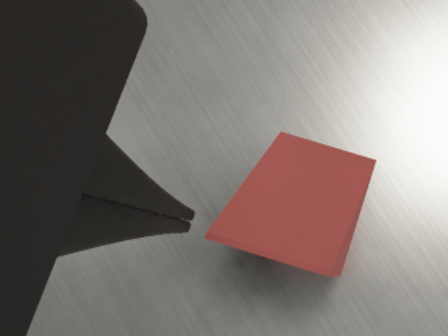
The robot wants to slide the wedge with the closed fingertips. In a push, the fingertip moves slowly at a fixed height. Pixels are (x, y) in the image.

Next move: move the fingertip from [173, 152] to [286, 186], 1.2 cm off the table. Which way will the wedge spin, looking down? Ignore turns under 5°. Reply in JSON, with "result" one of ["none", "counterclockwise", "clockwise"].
{"result": "clockwise"}
